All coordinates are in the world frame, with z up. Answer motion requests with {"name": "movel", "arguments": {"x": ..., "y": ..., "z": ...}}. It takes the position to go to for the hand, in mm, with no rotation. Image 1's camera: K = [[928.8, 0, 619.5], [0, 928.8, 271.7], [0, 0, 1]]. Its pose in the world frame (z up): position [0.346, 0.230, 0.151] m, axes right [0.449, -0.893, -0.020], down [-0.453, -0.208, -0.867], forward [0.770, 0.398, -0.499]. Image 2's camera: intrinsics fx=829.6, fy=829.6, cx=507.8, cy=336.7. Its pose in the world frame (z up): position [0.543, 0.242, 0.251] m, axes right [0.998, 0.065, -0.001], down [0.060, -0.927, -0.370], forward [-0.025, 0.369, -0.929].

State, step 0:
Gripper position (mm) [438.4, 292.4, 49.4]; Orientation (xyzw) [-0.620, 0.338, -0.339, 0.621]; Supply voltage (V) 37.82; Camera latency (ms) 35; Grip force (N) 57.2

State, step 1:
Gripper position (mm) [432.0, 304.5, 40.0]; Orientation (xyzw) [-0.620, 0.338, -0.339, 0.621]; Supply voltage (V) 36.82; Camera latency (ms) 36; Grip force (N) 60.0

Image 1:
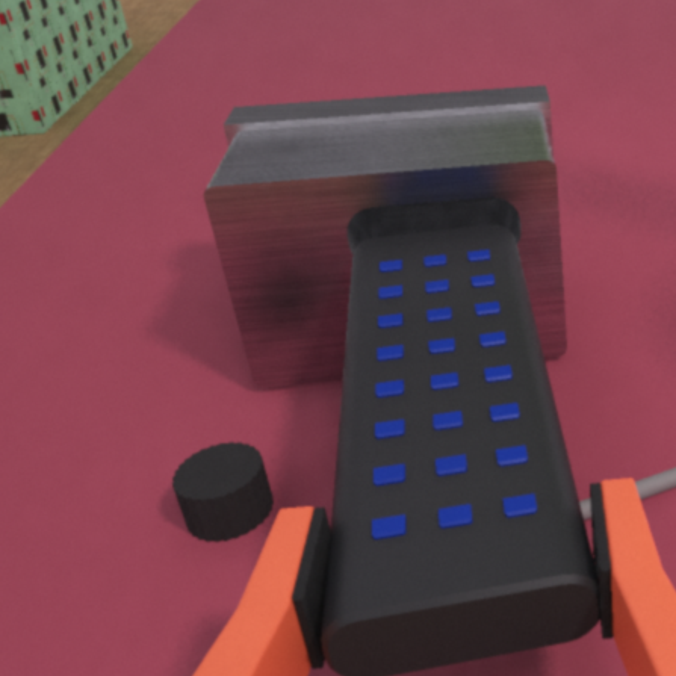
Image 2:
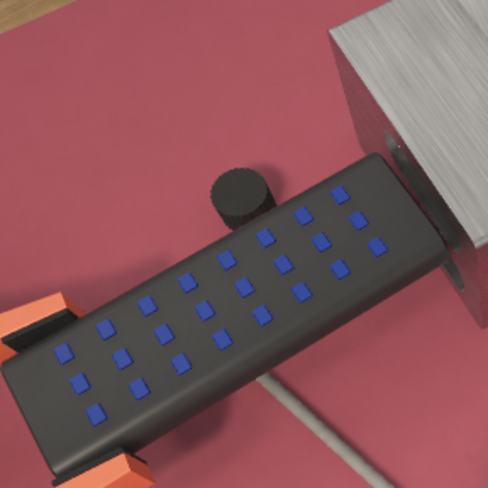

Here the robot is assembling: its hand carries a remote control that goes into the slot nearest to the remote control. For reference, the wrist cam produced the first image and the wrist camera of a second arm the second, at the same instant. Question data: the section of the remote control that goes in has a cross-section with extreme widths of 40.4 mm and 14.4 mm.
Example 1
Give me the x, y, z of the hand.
[432.0, 304.5, 40.0]
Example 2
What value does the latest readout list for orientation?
[-0.620, 0.338, -0.339, 0.621]
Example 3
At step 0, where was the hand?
[438.4, 292.4, 49.4]
